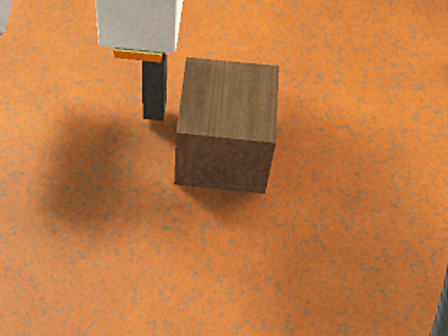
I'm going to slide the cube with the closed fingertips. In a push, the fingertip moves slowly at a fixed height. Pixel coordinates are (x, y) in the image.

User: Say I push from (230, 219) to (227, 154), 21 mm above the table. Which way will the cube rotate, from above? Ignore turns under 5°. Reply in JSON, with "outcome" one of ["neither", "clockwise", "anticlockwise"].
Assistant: {"outcome": "neither"}
